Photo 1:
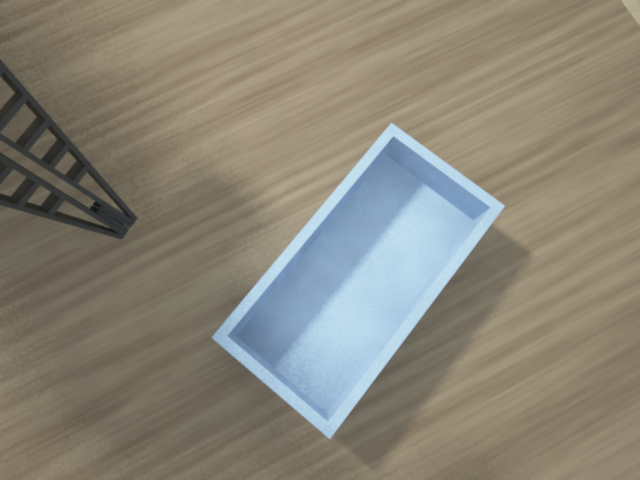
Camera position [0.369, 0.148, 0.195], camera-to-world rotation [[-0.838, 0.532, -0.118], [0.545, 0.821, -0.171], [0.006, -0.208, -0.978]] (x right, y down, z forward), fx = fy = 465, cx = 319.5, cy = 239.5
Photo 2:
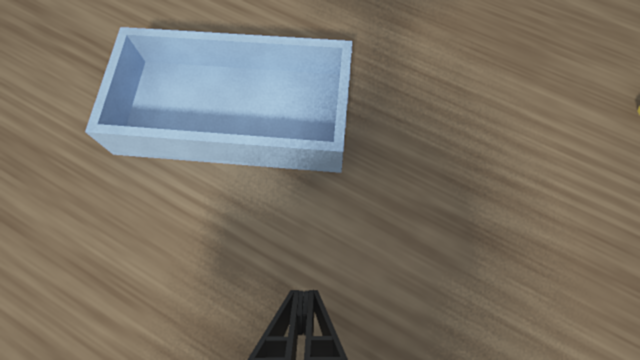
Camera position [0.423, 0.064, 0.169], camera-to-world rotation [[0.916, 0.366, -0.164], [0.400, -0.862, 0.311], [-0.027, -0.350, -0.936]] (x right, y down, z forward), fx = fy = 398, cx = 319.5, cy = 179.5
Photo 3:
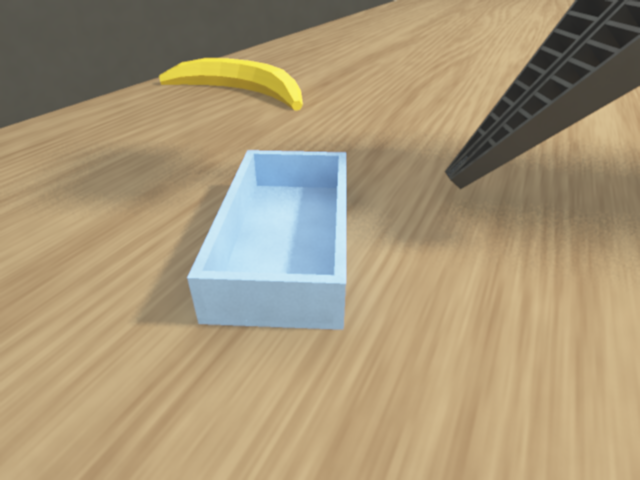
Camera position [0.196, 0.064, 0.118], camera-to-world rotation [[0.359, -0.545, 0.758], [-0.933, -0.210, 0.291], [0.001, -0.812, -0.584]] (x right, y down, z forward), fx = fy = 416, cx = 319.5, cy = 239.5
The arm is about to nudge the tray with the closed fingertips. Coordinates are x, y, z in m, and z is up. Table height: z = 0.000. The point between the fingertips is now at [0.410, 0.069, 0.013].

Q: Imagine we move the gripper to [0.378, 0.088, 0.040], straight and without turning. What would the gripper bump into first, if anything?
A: Nothing

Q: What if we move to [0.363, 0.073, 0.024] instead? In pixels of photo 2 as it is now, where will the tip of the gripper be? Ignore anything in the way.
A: [193, 237]
